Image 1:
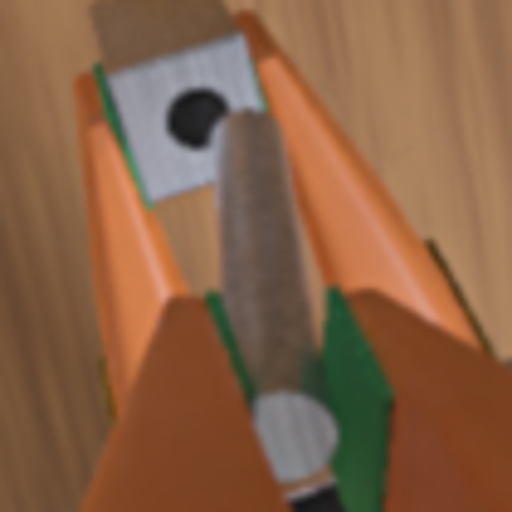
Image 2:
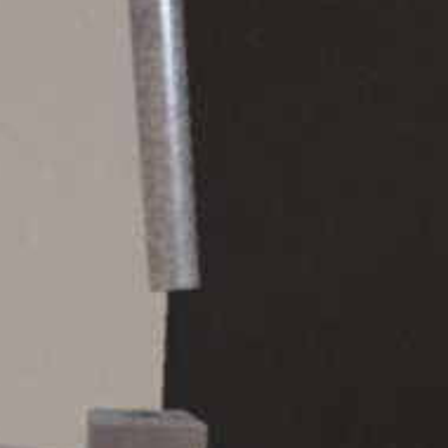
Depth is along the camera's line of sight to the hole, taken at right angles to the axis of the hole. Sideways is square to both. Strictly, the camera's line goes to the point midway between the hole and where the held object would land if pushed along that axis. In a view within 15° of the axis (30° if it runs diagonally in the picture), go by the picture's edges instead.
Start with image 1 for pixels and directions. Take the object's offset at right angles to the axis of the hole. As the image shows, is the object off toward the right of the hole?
Yes
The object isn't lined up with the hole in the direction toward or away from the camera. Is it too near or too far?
Too near
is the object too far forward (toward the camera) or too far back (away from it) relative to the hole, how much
too far forward, 3 mm
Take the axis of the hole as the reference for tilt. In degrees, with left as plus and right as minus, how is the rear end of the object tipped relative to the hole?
+7°
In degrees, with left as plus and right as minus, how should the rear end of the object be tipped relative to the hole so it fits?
-7°
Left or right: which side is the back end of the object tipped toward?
Left
